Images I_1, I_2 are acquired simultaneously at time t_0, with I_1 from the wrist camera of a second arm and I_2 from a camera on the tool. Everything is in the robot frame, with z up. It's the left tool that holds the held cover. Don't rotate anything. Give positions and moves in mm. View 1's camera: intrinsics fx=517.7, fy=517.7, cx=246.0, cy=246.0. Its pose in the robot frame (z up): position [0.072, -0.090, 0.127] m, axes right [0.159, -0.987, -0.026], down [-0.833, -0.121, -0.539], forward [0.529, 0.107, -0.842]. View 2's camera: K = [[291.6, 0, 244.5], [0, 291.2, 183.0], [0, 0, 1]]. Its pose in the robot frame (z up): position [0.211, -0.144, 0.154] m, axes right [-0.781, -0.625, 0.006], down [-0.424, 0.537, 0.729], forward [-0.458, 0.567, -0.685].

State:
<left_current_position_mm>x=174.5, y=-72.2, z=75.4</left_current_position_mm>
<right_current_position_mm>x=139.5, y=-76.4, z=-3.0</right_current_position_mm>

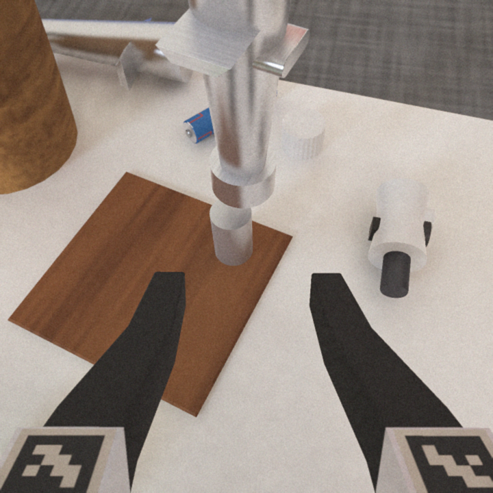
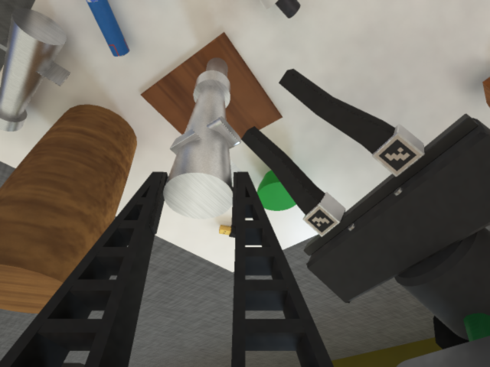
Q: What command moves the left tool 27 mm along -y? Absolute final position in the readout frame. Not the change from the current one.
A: x=174.5, y=-99.2, z=75.4
